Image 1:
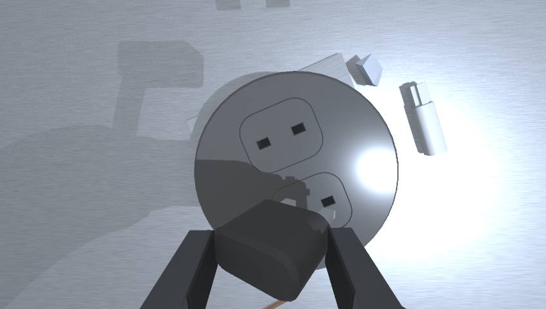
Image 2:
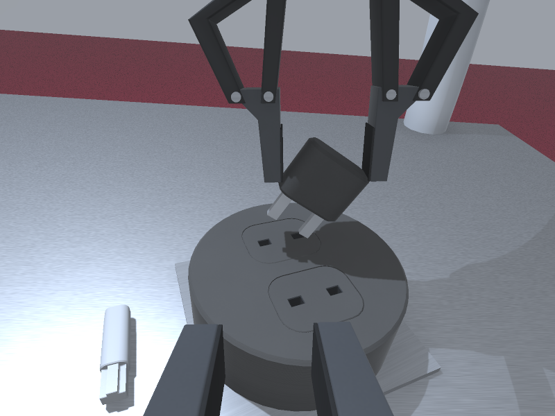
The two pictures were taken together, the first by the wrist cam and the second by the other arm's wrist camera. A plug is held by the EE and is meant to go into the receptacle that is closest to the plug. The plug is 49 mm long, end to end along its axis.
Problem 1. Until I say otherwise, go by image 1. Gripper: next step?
Swing the plug's rear end 31° to the right, pivoting on its tip. Twist it 23° anticlockwise, as seen from its rear end. Move the plug 0.6 mm to the right and 6.9 mm further from the camera. Then slide it straight in.
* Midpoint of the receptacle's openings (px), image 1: [310, 208]
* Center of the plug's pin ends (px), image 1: [309, 206]
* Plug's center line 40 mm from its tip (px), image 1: [263, 249]
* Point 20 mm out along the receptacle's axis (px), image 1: [314, 222]
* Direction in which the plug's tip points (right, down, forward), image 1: [0.55, -0.21, 0.81]
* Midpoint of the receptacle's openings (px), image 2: [281, 238]
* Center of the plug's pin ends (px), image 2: [287, 225]
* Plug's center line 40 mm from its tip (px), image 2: [330, 171]
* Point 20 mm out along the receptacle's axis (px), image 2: [283, 212]
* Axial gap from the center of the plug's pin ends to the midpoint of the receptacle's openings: 15.8 mm
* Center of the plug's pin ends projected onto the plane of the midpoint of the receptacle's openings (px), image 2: [285, 246]
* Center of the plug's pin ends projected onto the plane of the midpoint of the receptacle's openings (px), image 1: [307, 197]
